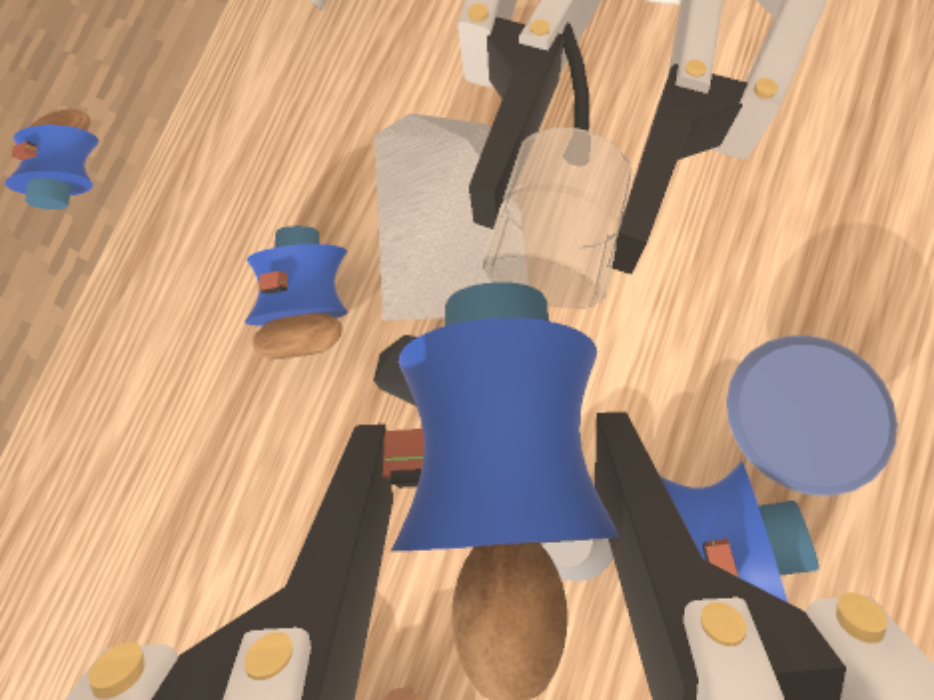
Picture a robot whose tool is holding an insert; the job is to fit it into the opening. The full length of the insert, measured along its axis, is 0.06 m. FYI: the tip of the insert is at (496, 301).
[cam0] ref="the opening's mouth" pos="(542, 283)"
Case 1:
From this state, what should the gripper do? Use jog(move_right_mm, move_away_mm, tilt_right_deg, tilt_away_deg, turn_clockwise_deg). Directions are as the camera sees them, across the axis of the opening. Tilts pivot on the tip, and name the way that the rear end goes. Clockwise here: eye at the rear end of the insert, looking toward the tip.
jog(7.9, -5.1, -18, 4, 0)
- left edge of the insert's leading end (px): (447, 302)
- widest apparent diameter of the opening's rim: 108 px
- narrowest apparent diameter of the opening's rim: 39 px
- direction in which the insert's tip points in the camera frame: [-0.05, -0.87, 0.50]
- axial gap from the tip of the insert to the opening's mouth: 0.0047 m
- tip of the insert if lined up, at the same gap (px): (536, 305)
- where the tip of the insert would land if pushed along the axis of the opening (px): (502, 280)
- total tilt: 19°
